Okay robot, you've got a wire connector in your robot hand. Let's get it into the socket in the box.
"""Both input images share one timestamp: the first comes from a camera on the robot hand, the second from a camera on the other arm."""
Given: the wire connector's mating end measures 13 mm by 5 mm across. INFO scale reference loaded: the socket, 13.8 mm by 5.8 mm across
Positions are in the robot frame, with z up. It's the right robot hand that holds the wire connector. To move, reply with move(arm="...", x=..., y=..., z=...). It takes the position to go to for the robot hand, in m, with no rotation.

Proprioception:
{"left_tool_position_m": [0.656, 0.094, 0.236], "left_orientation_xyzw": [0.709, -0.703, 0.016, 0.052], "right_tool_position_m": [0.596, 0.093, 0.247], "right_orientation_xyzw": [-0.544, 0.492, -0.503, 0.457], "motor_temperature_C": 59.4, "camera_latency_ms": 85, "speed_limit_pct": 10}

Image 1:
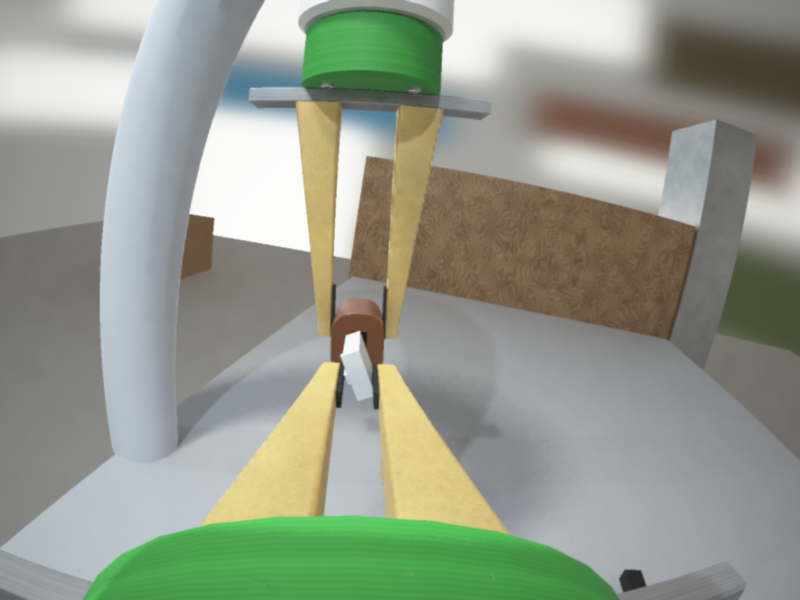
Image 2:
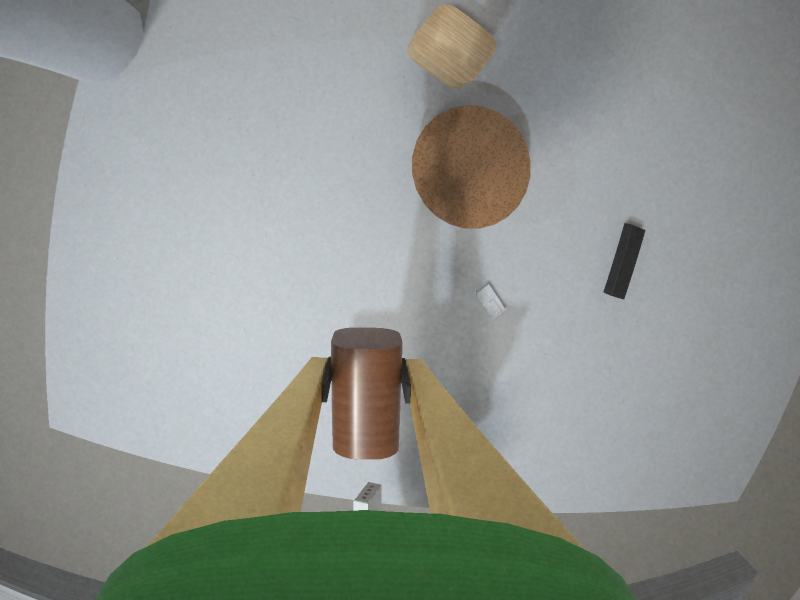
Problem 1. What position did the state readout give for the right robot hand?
[0.596, 0.093, 0.247]
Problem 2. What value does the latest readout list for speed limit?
10%
